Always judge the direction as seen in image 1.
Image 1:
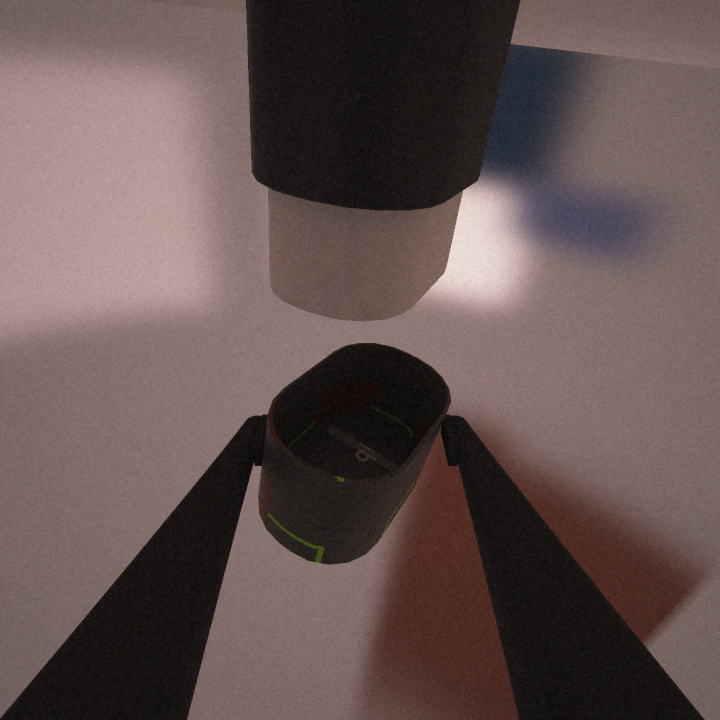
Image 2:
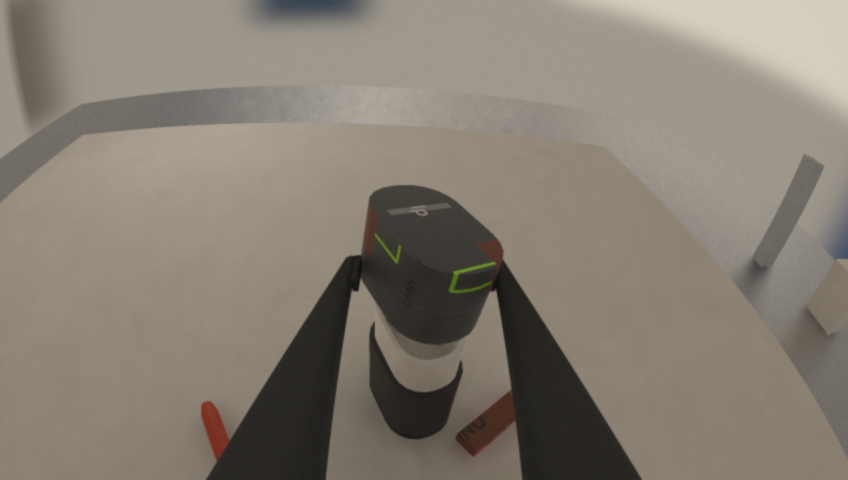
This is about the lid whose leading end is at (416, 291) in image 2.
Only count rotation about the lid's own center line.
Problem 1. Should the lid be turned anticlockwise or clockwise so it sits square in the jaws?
anticlockwise
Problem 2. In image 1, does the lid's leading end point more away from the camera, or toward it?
toward
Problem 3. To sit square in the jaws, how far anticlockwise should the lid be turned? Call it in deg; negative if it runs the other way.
31.4
